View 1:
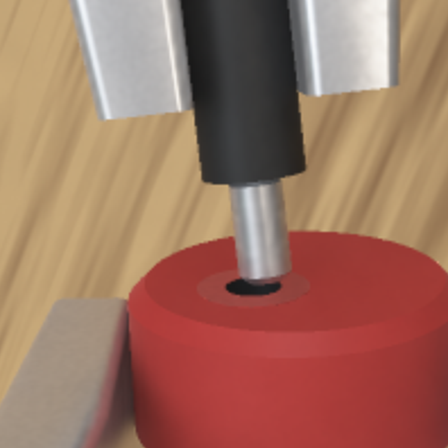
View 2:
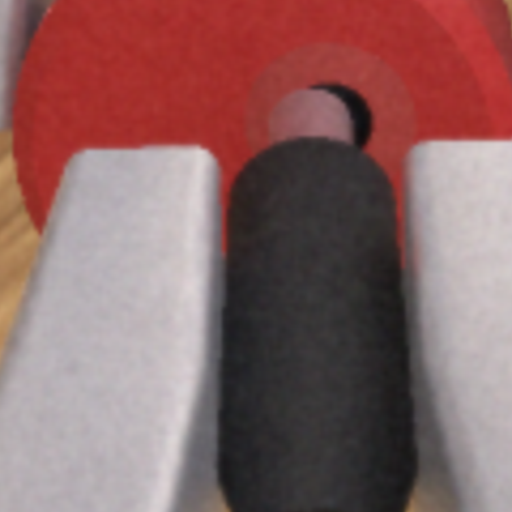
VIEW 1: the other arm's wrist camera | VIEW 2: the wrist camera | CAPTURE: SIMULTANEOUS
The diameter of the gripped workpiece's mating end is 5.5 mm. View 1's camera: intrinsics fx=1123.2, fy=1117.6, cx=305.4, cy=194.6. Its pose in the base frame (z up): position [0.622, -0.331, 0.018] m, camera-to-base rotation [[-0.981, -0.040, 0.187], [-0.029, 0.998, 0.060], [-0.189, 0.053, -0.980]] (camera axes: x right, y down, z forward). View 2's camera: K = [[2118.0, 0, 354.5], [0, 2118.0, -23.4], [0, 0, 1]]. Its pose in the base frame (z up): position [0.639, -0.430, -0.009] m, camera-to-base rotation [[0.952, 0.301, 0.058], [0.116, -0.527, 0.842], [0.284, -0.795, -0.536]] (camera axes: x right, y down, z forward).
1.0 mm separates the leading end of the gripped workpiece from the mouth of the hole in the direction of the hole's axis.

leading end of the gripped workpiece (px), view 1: [266, 279]
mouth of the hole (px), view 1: [253, 286]
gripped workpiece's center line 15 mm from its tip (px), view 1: [249, 136]
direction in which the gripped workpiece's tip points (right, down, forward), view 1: [0.11, 0.98, 0.15]
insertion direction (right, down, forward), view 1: [0.01, 0.96, 0.27]
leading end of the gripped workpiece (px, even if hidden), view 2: [310, 117]
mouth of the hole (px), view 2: [330, 122]
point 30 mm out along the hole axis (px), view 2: [294, 347]
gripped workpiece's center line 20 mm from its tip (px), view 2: [313, 293]
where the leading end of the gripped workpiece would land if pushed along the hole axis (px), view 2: [311, 111]
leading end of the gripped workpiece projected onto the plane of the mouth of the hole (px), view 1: [266, 288]
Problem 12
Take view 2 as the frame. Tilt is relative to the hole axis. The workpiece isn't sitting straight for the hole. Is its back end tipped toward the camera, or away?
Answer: Away
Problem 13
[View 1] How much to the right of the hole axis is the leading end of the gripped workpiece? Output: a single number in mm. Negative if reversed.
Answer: 1.3
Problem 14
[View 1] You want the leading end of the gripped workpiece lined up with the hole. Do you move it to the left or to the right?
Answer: left
